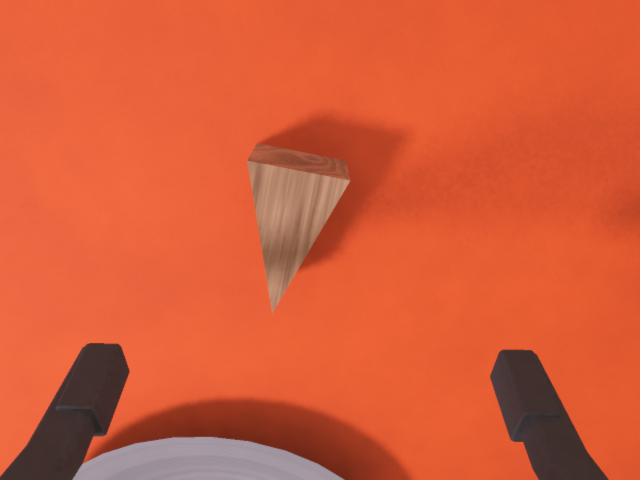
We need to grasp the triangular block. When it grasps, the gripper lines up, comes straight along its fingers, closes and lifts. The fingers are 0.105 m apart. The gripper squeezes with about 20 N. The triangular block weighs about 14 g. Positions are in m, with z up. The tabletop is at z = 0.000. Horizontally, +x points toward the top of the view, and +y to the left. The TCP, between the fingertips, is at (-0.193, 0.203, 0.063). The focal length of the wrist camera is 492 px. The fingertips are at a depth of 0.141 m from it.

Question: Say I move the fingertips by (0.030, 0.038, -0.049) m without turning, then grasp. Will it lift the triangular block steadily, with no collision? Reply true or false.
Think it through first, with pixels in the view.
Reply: Open fingertips: (55, 204) and (353, 210)
Their height above the table: 0.014 m
Way in: clear.
The fingers overlap it by 0.014 m from their tips.
Width at the pads: 0.027 m
Once gripped, the pads press on it about 15° from head-on.
Weight: about 14 g
Center of mass: (291, 208)
The pads can hold that.
Answer: true

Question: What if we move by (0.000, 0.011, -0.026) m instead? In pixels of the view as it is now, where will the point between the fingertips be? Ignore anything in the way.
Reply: (277, 313)

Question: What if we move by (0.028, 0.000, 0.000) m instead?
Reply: (310, 272)

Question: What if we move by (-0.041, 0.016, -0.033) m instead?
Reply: (269, 397)

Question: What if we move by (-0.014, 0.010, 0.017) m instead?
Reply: (272, 442)
